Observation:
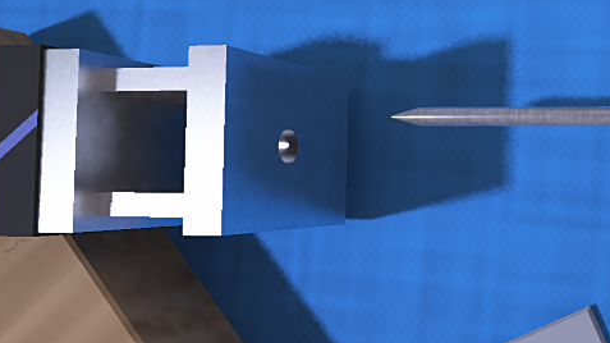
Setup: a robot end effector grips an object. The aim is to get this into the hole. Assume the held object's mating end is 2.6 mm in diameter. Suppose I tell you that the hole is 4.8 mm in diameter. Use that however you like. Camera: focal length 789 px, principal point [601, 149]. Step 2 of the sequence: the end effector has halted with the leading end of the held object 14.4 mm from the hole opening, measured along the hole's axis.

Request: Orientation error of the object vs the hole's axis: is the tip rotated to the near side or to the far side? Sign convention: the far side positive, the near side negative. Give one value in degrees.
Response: -6
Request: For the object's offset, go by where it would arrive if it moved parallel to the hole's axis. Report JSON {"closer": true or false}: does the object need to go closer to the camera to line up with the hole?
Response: {"closer": true}
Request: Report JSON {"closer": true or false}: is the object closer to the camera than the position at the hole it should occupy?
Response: {"closer": false}
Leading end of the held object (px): [392, 116]
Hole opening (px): [288, 146]
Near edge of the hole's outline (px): [278, 146]
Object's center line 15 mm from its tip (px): [500, 116]
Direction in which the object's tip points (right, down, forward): [-1.00, 0.00, 0.06]
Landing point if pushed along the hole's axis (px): [296, 117]
